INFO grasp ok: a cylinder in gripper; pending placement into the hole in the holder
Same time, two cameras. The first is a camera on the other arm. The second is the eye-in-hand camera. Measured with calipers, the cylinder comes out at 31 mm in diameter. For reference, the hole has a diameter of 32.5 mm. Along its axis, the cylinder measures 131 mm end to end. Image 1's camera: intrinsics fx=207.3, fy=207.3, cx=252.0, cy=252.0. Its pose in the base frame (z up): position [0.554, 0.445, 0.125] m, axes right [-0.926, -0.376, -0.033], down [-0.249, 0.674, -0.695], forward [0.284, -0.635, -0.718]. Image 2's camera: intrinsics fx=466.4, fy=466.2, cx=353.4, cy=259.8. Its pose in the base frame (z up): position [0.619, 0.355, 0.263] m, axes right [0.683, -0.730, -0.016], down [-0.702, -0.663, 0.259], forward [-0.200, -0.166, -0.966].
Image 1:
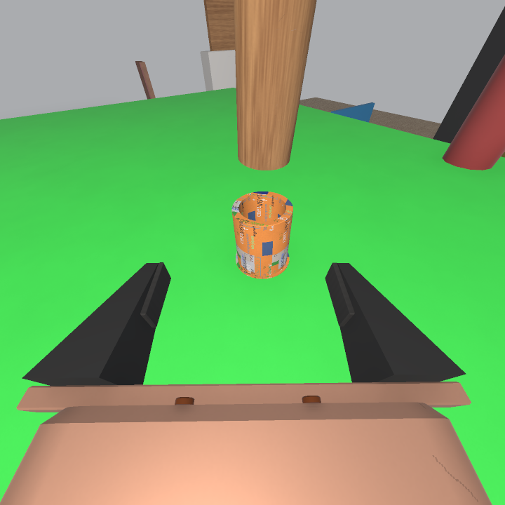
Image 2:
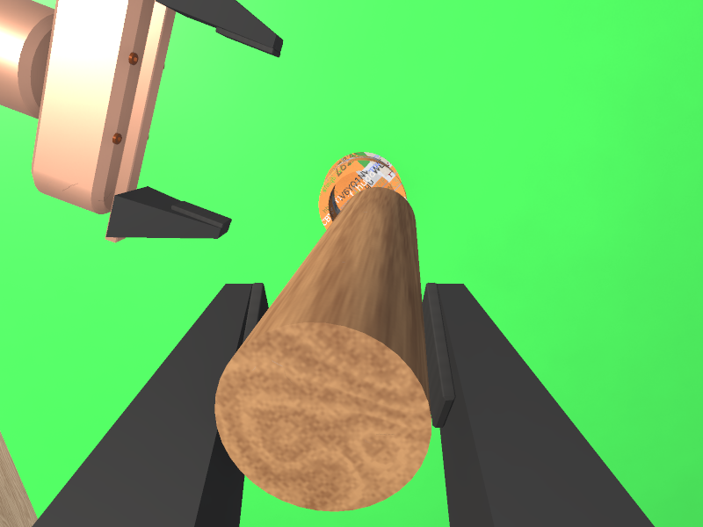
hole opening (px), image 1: [262, 206]
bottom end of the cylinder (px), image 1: [263, 157]
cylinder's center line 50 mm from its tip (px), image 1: [272, 37]
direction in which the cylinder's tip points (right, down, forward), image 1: [-0.03, 0.64, 0.77]
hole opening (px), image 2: [362, 205]
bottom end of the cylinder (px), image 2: [377, 225]
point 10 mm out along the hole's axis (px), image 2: [362, 208]
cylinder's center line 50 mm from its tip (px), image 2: [367, 259]
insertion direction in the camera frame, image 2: [0.02, -0.26, 0.97]
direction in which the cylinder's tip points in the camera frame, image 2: [0.11, -0.29, 0.95]
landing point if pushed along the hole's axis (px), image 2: [375, 213]
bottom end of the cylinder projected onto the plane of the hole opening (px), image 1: [263, 201]
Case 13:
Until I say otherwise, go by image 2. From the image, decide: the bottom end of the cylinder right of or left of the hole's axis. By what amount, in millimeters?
right, 6.0 mm
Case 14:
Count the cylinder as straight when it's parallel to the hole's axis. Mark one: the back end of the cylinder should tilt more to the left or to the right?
right
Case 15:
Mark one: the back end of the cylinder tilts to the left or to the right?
left
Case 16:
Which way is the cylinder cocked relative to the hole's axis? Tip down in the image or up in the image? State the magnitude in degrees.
up, 2°
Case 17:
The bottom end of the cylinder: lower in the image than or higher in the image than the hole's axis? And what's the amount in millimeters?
lower, 3.5 mm
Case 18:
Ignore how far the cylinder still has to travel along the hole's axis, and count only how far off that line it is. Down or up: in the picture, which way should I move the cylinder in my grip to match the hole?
up
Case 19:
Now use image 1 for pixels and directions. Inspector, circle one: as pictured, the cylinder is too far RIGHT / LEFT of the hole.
Right
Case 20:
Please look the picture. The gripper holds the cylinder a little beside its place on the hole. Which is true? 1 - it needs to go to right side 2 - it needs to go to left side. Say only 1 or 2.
2
